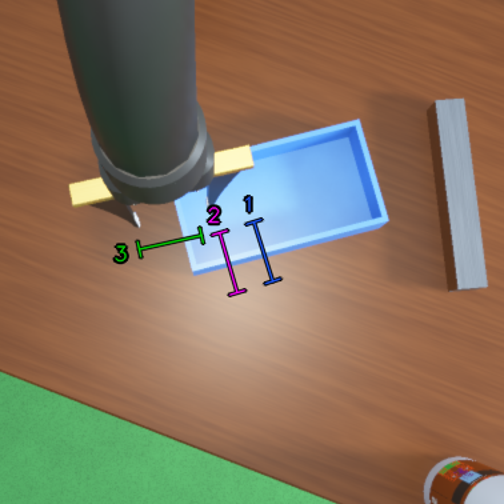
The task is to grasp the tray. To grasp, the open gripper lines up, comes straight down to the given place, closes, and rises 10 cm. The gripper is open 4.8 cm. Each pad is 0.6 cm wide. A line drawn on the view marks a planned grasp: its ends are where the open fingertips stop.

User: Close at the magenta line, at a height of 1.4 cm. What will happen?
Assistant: It's held firmly, and lifts cleanly.
